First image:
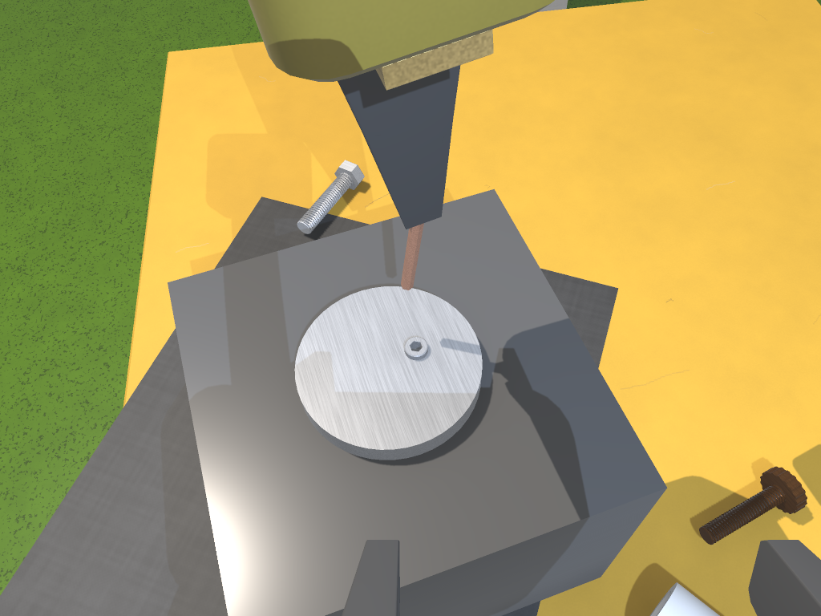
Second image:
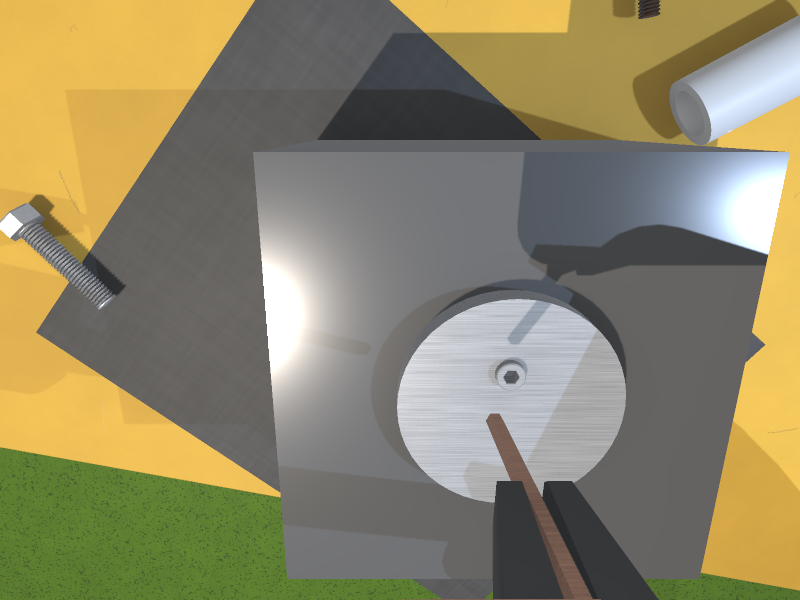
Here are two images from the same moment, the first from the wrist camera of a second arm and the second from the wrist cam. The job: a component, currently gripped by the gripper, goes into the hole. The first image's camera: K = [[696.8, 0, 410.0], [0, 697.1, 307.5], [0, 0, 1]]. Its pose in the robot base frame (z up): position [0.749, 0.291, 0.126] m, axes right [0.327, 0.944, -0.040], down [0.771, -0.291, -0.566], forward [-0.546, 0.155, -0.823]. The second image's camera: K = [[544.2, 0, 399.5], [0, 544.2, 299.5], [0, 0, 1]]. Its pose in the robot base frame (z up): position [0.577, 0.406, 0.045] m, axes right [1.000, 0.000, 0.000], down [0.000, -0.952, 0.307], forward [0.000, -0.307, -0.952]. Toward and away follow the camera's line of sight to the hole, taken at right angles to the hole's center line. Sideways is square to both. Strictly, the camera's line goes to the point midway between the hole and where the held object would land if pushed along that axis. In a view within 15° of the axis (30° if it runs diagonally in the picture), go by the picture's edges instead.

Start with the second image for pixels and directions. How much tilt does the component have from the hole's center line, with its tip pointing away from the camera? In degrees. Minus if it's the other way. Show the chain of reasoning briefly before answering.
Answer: Tip at [494, 420]
50 mm back along its center line: [544, 529]
If it were straight, that would be at [541, 567]
The difference has a component of 32.4 px closer to the camera
At about 4.64 px/mm, that's 32.4 / 4.64 = 7.0 mm
Its back end leans asin(7.0 / 50) = 8° that way, so its tip points farther from the camera
So: 8
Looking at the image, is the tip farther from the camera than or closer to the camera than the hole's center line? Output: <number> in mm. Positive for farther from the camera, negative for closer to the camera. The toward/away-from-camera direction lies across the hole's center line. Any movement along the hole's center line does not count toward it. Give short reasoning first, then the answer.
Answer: The second image: tip at [494, 420], hole at [511, 377]
The first image: tip at [406, 286], hole at [416, 346]
Let g be the gap along the axis, d the offset away from the second image's camera, and s the offset to the right in the second image
s ≈ -8.8 mm
In the second image it looks 8.5 mm out along the axis: 0.47 g + 0.88 d + 0.05 s = 8.5
In the first image it looks 22.3 mm out along the axis: 0.52 g - 0.53 d - 0.67 s = 22.3
Solving: g = 27.1 mm, d = -4.3 mm
So: -4.3
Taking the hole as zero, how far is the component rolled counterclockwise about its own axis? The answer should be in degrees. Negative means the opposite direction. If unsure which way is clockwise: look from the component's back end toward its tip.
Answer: 0
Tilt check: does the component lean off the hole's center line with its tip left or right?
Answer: left
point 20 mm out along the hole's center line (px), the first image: [414, 318]
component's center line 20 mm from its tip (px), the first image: [412, 250]
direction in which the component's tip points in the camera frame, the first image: [-0.10, 0.60, 0.79]
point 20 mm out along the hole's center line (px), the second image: [525, 409]
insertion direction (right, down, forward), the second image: [0.00, -0.31, 0.95]
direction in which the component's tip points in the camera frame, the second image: [0.00, -0.16, 0.99]
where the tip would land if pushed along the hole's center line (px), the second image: [480, 375]
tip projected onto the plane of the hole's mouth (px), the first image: [409, 326]
